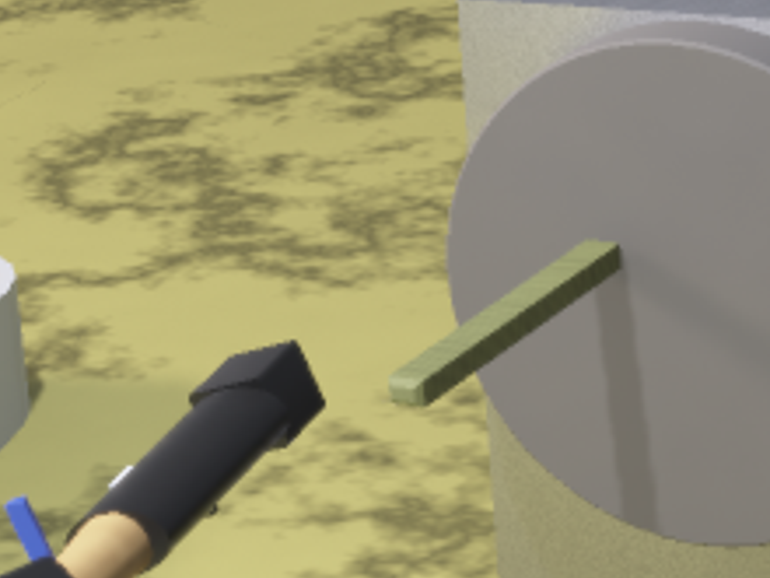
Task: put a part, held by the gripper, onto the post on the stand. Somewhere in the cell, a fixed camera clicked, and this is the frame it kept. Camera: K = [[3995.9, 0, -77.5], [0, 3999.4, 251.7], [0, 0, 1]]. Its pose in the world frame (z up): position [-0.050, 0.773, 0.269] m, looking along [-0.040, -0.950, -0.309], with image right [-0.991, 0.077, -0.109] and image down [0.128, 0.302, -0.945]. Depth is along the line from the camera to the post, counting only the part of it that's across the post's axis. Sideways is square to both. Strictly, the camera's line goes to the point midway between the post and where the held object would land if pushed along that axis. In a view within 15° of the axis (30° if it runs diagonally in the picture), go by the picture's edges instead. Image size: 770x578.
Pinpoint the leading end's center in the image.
[277, 380]

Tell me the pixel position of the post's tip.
[403, 394]

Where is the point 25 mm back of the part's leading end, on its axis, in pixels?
[192, 467]

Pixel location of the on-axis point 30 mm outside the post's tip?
[292, 471]

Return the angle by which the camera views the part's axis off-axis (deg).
38

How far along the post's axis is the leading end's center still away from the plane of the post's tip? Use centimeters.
2.38 cm

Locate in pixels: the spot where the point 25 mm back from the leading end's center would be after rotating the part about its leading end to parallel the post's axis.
[177, 446]

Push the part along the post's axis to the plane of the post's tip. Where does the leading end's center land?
[366, 322]

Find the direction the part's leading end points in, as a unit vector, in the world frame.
[-0.58, -0.81, 0.11]

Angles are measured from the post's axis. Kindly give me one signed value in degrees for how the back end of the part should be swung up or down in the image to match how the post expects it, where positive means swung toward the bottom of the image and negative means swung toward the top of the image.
-7°

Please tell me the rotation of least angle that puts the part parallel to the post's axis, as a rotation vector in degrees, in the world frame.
[5, -4, -4]

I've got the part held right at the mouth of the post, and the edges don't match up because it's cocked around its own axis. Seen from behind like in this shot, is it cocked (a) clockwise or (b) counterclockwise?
b

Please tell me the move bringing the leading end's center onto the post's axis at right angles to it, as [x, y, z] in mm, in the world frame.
[-3.8, 3.2, -10.0]

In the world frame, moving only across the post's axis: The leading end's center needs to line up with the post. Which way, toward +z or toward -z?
-z

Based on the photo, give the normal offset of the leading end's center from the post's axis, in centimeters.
1.11

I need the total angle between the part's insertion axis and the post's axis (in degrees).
7
